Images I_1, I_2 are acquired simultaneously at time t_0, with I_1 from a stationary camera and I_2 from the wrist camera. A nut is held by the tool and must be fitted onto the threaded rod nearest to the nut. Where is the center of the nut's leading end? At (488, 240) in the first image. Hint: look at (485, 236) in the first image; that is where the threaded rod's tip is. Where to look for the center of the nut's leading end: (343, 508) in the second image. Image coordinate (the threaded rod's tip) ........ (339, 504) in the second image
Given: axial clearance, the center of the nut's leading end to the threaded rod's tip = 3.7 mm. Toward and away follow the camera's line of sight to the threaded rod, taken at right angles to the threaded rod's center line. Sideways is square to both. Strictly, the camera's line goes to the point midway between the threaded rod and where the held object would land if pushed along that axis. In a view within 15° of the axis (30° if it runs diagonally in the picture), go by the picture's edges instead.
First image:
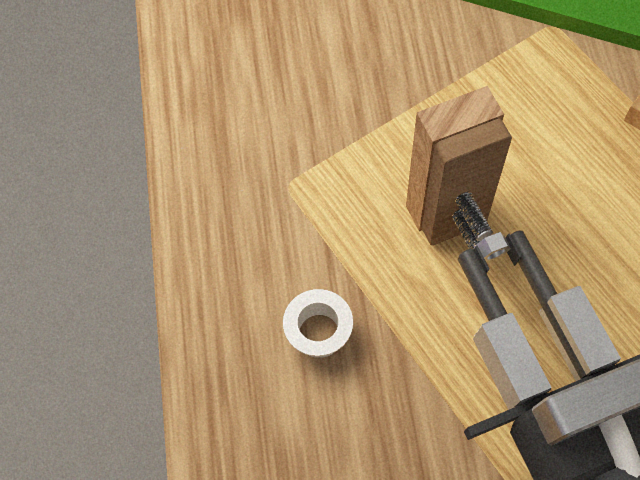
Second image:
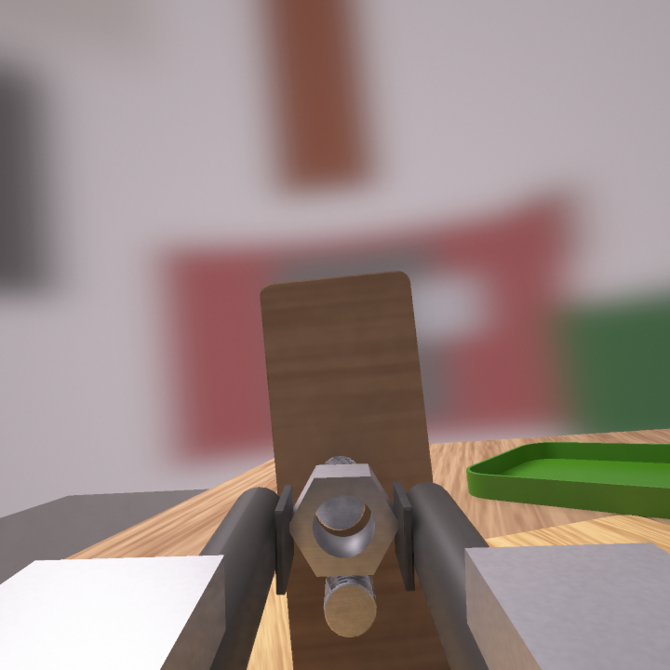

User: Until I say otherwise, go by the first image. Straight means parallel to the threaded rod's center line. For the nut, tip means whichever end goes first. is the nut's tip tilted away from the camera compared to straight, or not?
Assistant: no
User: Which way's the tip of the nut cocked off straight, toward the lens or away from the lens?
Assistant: Toward
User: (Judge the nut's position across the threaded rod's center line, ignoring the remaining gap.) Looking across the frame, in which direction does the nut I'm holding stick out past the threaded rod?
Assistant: To the right.
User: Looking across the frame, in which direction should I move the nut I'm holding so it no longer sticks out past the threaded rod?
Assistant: To the left.
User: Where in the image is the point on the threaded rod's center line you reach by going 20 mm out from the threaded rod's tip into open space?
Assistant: (499, 262)
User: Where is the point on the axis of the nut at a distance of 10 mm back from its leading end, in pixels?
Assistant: (495, 254)
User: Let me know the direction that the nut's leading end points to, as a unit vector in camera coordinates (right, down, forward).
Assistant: [-0.38, -0.86, 0.34]
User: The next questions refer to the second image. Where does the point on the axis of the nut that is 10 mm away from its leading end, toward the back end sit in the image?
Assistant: (343, 526)
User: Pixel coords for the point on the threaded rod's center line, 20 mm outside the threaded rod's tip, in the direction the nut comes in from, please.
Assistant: (339, 533)
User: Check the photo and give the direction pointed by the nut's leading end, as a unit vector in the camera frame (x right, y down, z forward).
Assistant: [0.00, 0.01, 1.00]
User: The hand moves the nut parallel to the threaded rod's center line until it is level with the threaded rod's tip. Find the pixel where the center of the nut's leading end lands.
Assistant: (343, 504)
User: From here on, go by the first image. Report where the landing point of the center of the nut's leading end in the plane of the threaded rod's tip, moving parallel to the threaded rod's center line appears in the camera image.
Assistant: (486, 235)
